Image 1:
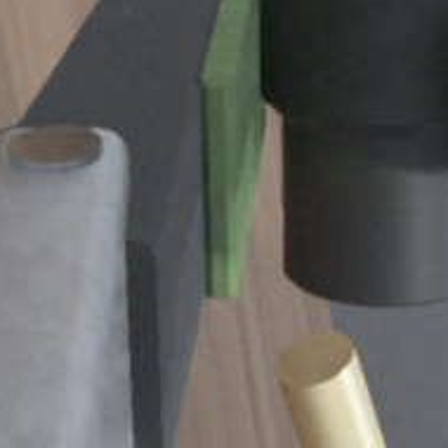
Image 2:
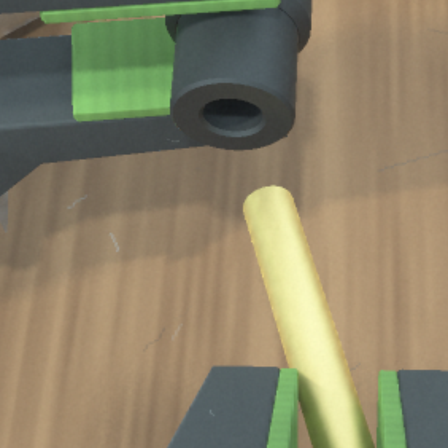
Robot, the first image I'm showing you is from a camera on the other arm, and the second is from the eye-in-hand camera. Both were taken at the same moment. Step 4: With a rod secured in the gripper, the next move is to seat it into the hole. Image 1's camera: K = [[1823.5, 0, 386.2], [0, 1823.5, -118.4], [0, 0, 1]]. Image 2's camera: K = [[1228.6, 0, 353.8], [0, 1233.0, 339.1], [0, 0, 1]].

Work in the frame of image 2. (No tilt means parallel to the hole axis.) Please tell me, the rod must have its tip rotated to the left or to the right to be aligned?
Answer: To the right.
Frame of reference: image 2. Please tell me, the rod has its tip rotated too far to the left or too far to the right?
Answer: Too far to the left.
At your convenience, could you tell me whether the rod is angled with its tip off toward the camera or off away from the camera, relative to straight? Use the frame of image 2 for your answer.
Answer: Away
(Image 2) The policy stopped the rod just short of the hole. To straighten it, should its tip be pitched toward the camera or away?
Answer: Its tip should be pitched toward the camera.
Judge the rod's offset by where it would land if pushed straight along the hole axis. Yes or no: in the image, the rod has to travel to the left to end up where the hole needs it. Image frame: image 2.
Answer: Yes
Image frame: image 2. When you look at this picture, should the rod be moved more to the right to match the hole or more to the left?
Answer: left
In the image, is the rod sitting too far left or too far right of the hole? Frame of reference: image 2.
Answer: Right
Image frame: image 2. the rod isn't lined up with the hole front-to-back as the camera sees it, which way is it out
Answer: back, away from the camera
